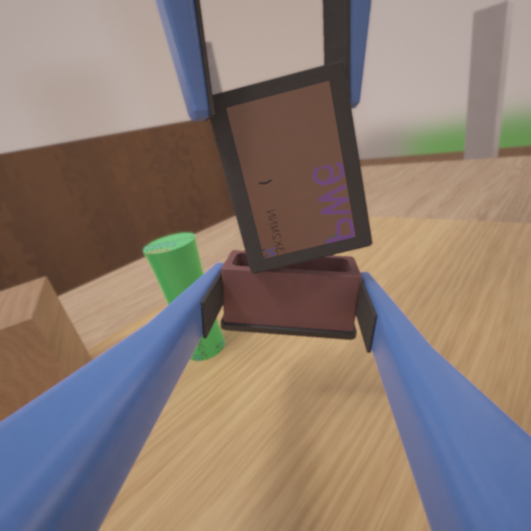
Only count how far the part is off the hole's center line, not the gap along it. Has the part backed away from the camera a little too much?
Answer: No
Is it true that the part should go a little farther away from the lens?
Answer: Yes
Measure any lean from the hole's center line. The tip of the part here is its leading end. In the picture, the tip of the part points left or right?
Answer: right
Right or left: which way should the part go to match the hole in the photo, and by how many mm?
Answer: Left, 7.3 mm
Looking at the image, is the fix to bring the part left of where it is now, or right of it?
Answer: The fix is to bring it left.
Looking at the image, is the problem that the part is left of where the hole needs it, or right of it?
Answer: It's right of it.
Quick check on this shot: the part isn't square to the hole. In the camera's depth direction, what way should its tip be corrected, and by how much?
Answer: Away from the camera, 6°
